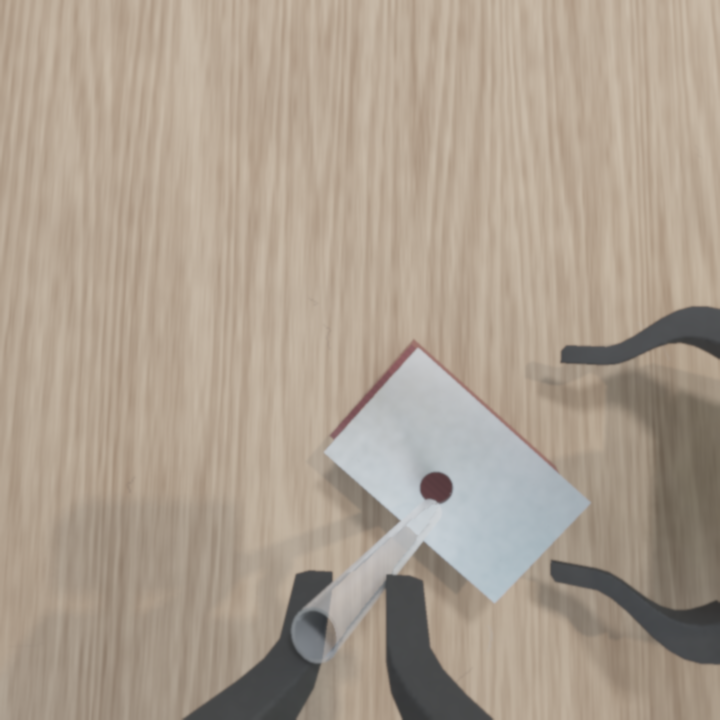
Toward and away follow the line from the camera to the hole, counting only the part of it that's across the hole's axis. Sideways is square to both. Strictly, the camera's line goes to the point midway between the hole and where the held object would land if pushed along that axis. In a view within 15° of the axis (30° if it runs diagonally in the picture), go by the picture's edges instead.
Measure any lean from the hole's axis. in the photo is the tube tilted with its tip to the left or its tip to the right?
right

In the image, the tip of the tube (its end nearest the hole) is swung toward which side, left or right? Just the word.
right

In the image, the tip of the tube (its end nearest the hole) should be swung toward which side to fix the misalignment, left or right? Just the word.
left

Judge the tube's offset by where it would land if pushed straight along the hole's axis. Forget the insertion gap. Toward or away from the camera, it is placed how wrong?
Too far away from the camera

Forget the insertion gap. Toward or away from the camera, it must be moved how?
Toward the camera

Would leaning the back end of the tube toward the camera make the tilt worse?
Yes

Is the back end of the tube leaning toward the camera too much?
Yes

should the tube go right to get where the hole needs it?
yes

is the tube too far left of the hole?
yes

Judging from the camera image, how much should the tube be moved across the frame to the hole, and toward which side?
5.4 mm toward the right
